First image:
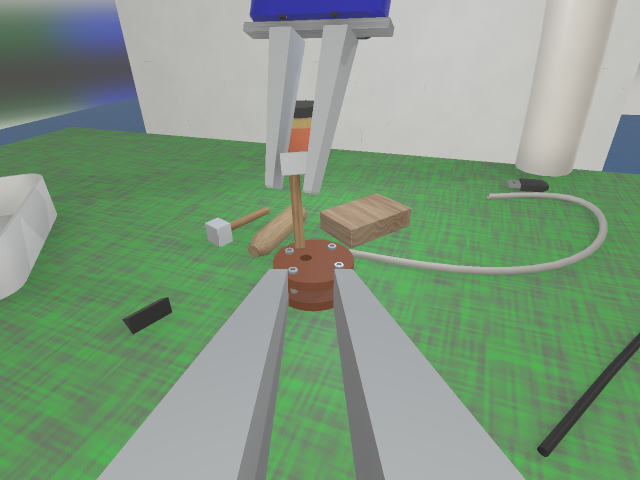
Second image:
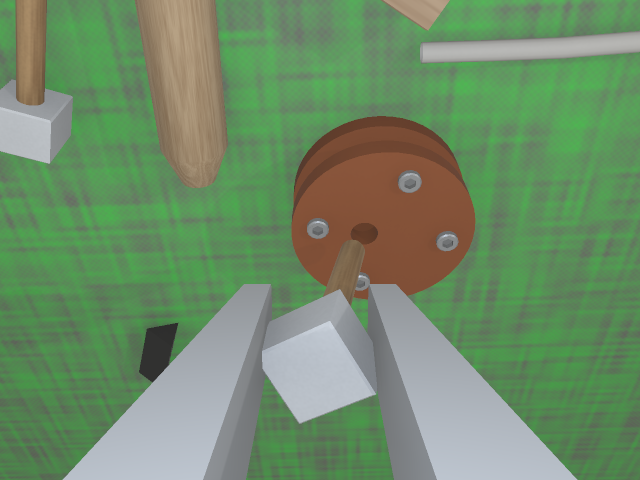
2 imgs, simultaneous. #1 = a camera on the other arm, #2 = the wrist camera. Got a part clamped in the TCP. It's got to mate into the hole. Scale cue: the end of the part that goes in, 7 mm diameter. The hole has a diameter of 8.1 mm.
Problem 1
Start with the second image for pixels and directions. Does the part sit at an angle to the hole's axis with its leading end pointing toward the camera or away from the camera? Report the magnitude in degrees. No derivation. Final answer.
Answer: Away, 17°
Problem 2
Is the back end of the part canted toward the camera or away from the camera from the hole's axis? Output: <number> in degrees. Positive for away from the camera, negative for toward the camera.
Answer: -17
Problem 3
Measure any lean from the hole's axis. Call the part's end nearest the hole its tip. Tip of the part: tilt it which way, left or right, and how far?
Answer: 8° to the left
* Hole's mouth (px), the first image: [305, 257]
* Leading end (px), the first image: [300, 247]
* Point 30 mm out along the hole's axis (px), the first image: [304, 218]
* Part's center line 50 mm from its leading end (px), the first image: [294, 172]
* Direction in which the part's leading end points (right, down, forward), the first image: [0.07, 0.98, 0.18]
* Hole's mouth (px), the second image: [364, 233]
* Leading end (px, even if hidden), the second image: [352, 250]
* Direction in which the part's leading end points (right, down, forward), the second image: [0.17, -0.36, 0.92]
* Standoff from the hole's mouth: 7.4 mm
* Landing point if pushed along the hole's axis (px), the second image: [351, 235]
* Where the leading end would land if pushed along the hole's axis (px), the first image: [300, 257]
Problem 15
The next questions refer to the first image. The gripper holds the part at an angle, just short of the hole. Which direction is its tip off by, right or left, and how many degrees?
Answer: Right, 2 degrees
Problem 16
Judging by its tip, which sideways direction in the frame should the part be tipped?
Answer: Left
